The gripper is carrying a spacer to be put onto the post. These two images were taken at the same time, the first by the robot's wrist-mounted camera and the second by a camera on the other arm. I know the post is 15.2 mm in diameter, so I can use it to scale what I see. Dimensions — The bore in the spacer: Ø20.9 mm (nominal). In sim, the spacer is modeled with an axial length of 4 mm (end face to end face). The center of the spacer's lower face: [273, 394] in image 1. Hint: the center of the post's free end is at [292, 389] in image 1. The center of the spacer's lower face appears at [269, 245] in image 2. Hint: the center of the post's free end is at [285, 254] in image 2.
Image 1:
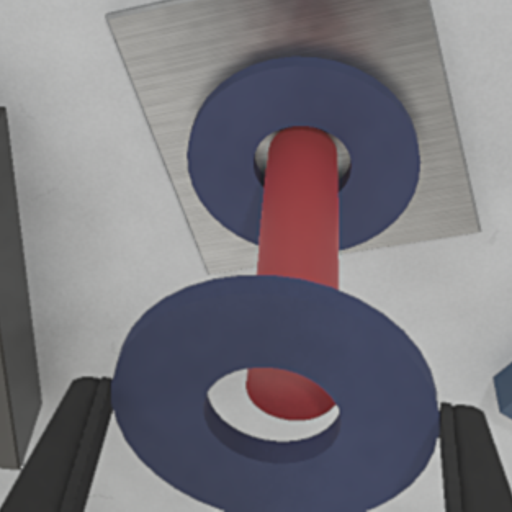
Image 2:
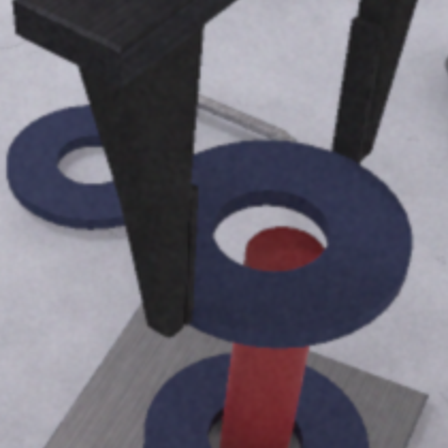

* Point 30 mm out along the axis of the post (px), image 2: [307, 127]
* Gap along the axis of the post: 3.0 mm
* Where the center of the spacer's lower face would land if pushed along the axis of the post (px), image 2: [267, 257]
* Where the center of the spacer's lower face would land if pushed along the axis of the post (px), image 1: [274, 378]
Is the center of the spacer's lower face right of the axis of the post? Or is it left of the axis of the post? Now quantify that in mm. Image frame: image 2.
3.2 mm left
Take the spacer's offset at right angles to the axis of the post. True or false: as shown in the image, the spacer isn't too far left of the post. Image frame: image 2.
False
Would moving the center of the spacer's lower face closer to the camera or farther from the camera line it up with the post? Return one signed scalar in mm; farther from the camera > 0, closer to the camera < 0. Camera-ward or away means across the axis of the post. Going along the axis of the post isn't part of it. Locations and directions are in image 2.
1.4
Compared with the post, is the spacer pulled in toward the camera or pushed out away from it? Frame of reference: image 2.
Pulled in
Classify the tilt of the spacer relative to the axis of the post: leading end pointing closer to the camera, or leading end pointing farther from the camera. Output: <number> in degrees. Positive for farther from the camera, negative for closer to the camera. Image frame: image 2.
1
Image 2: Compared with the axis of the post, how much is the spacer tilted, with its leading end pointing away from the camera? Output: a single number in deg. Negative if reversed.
1
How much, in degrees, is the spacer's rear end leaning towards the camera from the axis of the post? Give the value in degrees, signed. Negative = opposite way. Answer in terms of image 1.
1
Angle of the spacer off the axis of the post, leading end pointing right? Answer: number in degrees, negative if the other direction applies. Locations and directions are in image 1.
2
